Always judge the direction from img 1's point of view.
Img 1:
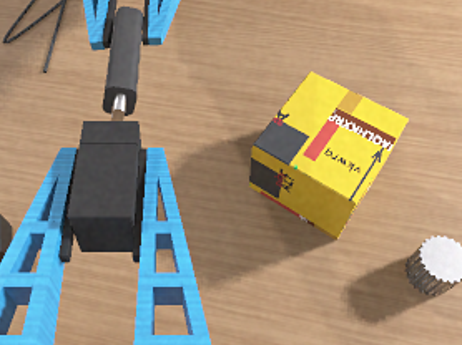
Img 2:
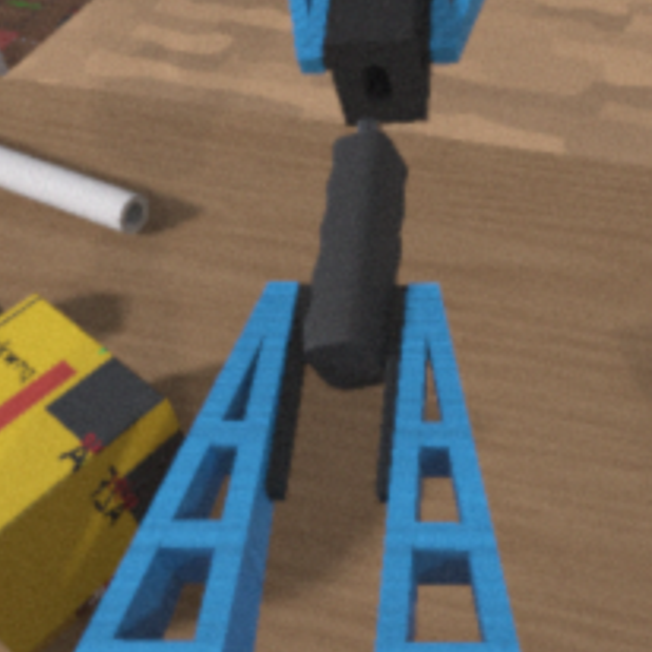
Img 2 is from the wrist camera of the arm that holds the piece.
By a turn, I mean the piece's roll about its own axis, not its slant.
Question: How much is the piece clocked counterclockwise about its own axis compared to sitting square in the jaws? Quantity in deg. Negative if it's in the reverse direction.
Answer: -19
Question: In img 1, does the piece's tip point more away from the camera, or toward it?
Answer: Toward
